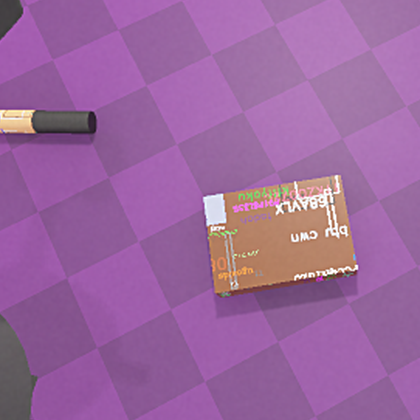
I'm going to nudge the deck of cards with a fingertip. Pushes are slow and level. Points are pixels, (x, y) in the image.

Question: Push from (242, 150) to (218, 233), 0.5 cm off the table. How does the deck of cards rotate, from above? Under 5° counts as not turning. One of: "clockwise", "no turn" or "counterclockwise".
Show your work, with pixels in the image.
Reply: In the image, it goes mostly down.
The center of mass is at (280, 236).
The push's line passes left of the center of mass.
Pushing down, left of the center of mass, turns it counterclockwise.
Answer: counterclockwise
